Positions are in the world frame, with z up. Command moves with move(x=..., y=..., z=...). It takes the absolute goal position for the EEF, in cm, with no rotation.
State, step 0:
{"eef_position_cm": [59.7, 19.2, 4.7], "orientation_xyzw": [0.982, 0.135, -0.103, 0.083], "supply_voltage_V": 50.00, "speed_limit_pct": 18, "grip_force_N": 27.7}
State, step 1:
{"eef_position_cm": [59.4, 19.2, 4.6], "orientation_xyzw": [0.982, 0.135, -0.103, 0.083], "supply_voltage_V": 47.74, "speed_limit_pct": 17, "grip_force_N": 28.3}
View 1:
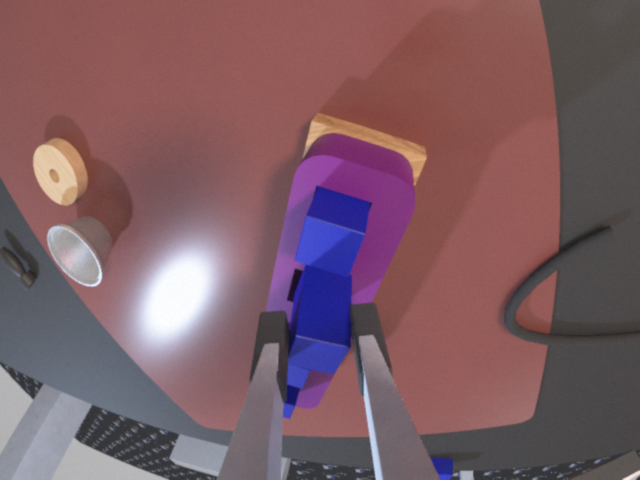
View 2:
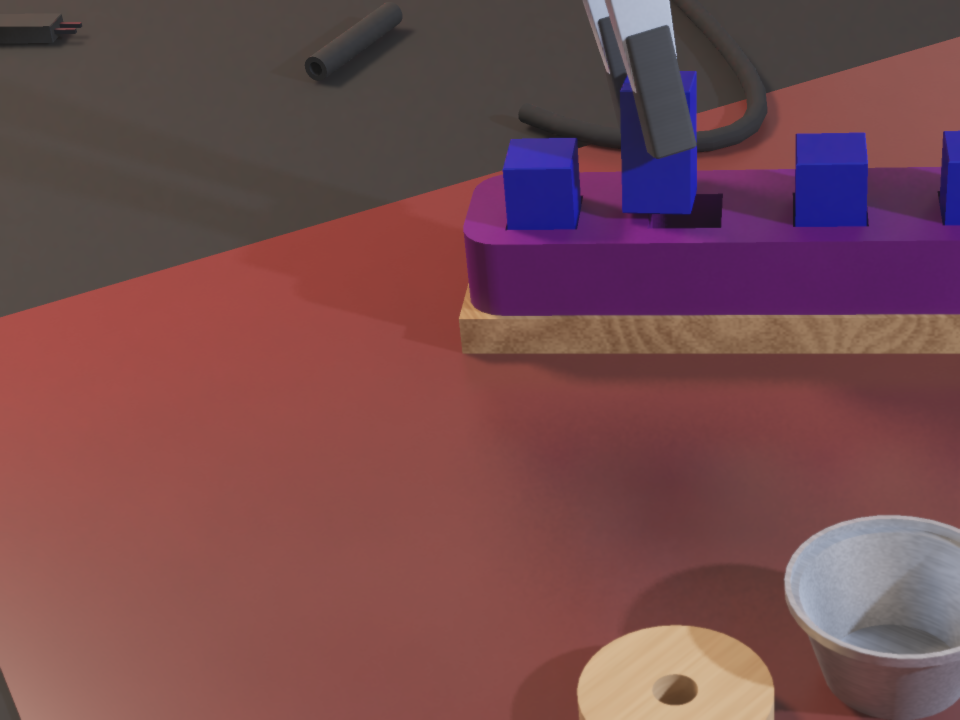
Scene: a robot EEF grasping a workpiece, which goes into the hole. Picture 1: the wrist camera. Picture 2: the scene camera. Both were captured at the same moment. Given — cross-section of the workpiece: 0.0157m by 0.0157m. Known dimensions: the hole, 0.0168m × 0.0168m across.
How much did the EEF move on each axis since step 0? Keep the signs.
[-0.3, 0.0, -0.1]
